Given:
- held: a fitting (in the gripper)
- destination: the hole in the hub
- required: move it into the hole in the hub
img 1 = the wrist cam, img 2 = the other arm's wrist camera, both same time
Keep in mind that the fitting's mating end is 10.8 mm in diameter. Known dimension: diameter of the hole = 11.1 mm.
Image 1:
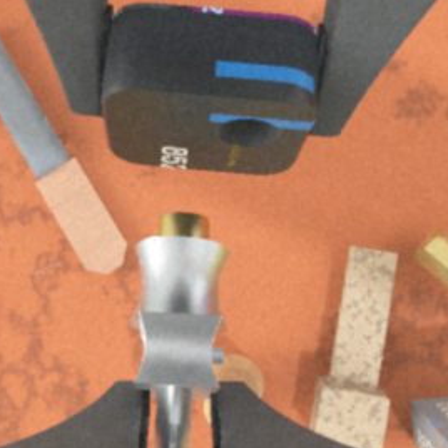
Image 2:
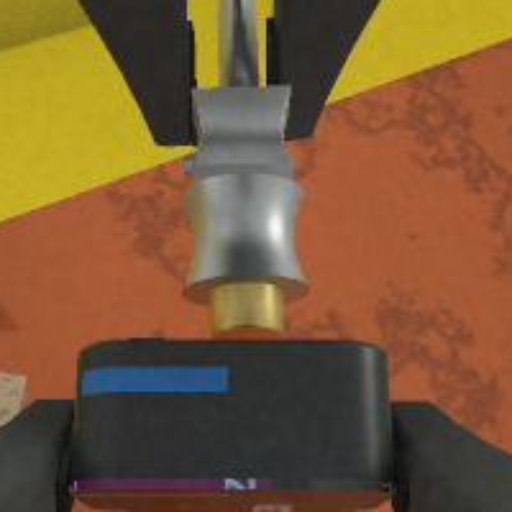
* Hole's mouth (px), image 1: (247, 133)
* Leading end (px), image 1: (184, 220)
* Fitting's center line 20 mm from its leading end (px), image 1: (178, 318)
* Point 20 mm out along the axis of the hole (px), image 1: (242, 242)
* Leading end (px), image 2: (247, 335)
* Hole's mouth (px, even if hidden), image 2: (171, 361)
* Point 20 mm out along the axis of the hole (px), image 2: (175, 206)
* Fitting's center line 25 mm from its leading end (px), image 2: (242, 176)
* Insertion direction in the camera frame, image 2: [0.00, 0.92, -0.39]
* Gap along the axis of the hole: 0.87 cm
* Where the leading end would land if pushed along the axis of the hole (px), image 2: (247, 396)
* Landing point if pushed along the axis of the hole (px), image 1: (187, 180)
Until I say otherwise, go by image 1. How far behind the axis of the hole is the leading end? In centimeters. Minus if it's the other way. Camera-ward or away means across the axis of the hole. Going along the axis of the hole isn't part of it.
2.33
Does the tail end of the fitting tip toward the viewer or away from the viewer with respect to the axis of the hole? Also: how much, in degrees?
0.2° away
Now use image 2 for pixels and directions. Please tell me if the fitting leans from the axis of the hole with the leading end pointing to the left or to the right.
Right
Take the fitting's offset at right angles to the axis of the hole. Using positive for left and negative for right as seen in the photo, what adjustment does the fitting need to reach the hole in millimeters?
+10.0 mm
